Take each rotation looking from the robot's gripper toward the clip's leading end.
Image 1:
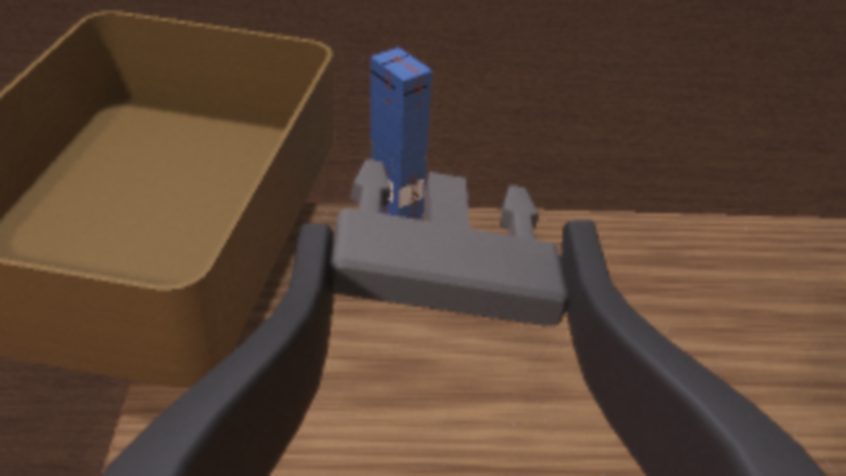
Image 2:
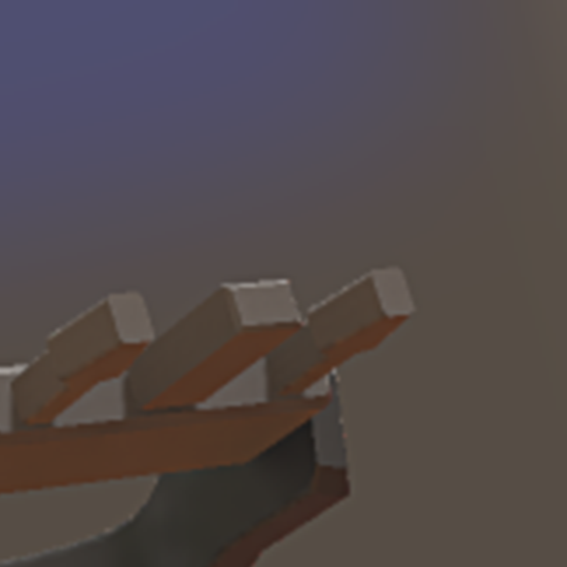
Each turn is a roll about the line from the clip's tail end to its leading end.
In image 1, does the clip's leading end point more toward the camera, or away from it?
away
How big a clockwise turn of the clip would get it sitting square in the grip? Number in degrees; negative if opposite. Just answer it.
-13
